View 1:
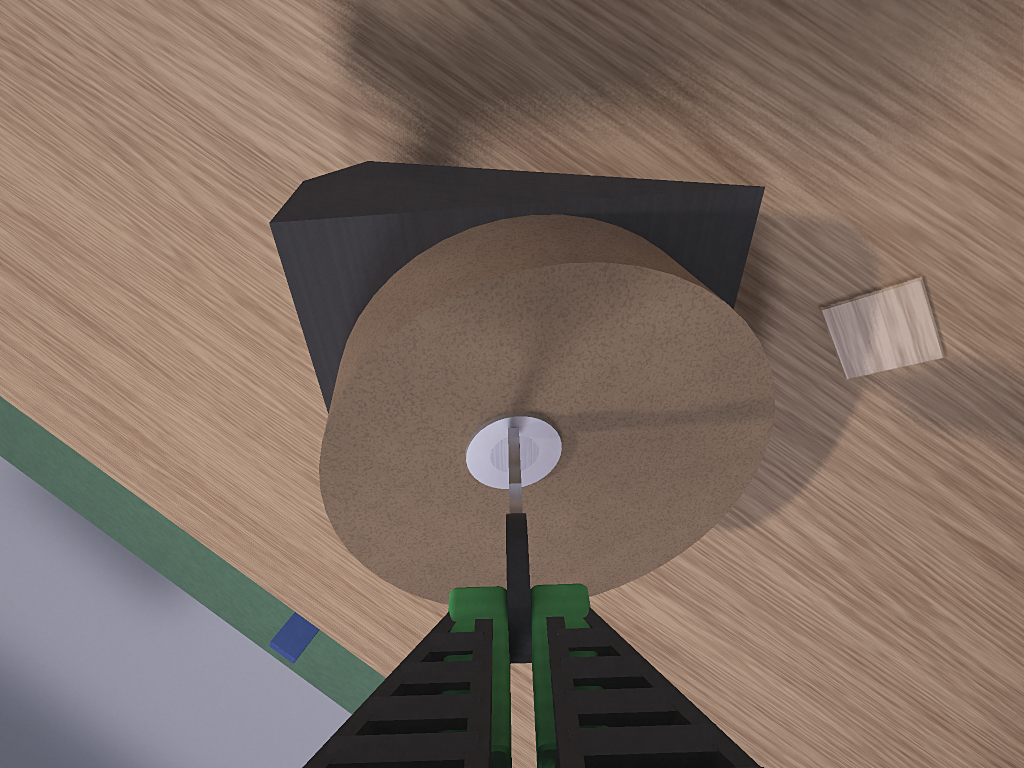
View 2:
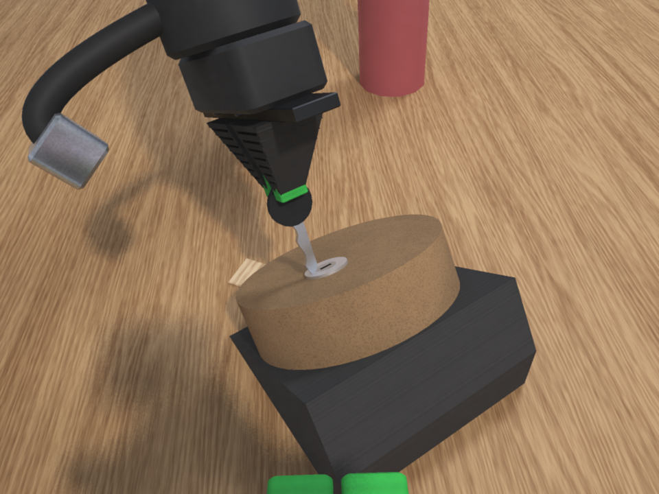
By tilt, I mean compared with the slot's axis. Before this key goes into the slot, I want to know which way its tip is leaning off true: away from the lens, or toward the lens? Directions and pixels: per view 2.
Away from the lens
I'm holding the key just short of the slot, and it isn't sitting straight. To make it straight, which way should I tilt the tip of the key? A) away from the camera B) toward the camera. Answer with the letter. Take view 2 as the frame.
B
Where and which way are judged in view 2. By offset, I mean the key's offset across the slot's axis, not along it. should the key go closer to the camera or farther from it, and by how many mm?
farther from the camera, 3 mm
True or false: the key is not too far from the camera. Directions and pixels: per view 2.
True
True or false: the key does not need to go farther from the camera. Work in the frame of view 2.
False
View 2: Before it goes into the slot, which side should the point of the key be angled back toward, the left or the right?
It should be angled back toward the right.
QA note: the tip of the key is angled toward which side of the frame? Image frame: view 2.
Left
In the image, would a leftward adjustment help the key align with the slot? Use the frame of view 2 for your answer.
No
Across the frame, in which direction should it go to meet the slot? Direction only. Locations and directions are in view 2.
right
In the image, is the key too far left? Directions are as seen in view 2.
Yes
